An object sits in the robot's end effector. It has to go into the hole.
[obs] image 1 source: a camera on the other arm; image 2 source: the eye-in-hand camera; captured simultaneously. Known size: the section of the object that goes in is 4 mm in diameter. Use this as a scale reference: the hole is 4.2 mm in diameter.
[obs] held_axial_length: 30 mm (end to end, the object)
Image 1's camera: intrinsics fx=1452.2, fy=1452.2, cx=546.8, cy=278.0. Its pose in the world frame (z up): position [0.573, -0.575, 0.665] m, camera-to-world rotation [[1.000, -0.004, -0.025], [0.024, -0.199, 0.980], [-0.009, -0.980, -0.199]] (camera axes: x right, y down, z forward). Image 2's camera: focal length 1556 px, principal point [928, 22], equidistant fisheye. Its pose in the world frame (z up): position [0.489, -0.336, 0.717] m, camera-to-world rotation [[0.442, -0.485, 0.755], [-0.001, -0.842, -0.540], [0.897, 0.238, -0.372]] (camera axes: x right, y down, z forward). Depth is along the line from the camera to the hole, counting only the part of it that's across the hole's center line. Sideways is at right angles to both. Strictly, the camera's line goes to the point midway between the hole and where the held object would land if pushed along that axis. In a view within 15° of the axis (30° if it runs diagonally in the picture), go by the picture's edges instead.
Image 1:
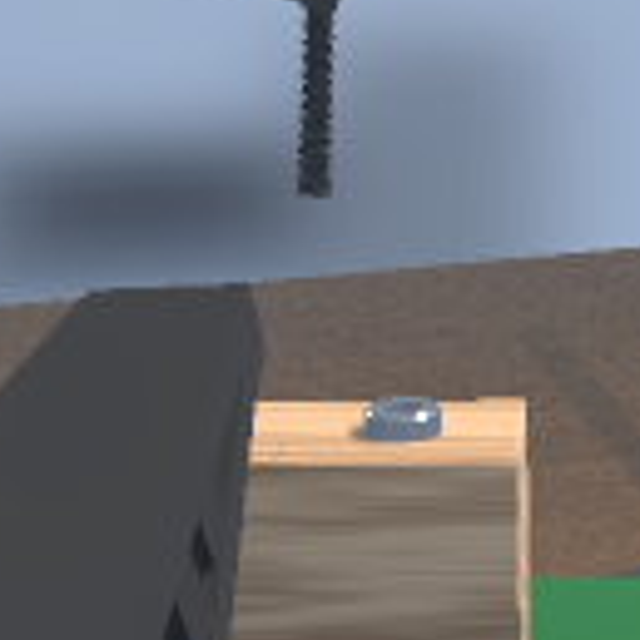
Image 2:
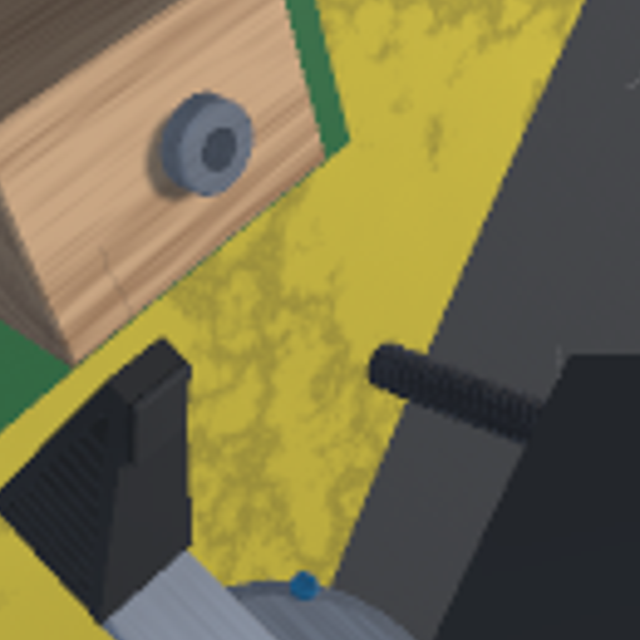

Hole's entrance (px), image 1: [402, 406]
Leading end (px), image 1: [314, 195]
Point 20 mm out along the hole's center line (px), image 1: [397, 236]
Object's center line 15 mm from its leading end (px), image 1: [318, 55]
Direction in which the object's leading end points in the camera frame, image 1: [-0.06, 0.98, 0.18]
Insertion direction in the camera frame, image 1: [0.01, 0.98, 0.20]
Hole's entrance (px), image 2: [219, 149]
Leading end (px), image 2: [381, 363]
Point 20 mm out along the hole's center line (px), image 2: [378, 220]
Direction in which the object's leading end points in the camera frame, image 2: [-0.92, -0.19, 0.34]
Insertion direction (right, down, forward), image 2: [-0.90, -0.24, 0.37]
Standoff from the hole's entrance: 25.7 mm
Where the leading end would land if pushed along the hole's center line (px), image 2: [174, 257]
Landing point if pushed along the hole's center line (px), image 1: [323, 423]

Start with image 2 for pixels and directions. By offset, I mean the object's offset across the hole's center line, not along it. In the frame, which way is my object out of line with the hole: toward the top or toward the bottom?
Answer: bottom

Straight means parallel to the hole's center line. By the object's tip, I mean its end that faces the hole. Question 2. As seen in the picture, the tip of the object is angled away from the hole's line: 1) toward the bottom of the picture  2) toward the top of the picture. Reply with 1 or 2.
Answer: 1
